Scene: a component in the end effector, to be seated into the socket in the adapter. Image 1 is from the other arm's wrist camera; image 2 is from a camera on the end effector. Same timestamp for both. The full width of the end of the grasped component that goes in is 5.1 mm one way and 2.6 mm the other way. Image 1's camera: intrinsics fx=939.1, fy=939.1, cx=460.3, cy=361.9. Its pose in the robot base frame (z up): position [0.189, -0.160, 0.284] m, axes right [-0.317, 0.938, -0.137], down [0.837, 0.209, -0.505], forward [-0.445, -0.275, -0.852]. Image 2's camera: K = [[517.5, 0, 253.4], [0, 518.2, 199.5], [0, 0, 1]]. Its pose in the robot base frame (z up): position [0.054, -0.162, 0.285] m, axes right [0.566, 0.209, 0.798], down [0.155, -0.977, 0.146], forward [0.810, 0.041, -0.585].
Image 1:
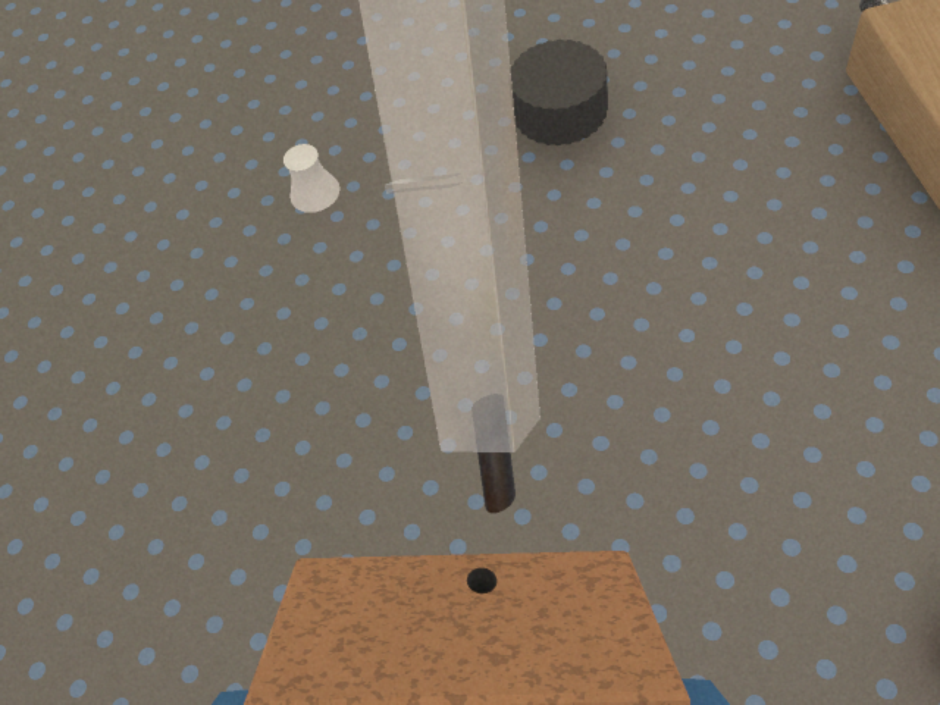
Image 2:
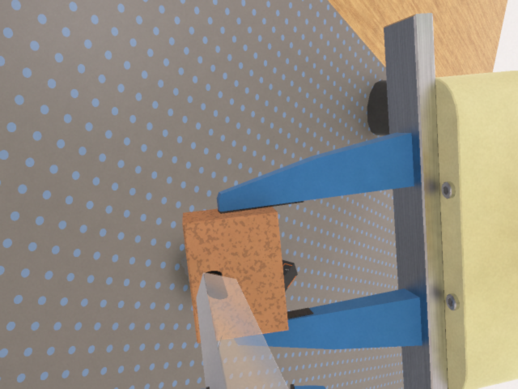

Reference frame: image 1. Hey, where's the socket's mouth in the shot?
(481, 580)
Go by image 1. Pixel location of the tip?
(500, 501)
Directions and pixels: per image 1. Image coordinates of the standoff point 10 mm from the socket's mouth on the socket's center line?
(479, 482)
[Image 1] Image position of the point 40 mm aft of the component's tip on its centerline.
(442, 60)
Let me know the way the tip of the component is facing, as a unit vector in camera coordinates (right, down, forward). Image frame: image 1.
[0.13, 0.95, 0.28]
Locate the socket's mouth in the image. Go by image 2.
(212, 275)
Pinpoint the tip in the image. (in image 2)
(213, 277)
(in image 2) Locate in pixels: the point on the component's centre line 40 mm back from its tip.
(237, 363)
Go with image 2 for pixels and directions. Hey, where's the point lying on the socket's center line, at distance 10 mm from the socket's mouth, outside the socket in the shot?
(214, 287)
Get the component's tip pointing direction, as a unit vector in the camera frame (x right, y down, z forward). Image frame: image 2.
[-0.18, -0.25, 0.95]
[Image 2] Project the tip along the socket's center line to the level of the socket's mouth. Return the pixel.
(211, 269)
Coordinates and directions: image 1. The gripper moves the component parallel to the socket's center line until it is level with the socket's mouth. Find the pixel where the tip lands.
(501, 580)
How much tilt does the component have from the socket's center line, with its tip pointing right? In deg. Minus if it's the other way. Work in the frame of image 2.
-3
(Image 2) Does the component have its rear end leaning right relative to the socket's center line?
Yes
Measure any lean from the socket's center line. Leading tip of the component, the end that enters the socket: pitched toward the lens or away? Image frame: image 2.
Toward the lens
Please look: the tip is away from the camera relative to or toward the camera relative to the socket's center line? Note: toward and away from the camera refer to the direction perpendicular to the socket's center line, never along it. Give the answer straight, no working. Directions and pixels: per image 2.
Toward
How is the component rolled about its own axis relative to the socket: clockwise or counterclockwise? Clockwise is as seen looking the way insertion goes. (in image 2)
Clockwise
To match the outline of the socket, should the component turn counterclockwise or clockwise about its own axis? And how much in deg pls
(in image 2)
Counterclockwise, 21°
